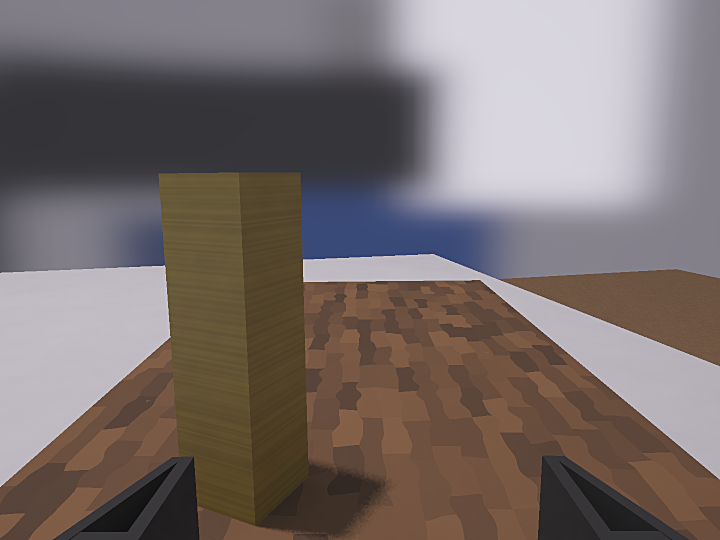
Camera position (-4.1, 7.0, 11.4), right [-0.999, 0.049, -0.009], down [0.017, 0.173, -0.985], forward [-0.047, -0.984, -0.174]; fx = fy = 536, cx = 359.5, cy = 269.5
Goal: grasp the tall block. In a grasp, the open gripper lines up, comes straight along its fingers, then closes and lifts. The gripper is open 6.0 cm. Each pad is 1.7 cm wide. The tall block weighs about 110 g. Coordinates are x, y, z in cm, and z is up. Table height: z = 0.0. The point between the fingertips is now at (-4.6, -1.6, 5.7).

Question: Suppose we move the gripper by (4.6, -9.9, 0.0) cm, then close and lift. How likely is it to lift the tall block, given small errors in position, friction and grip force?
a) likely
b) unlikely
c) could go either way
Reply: a
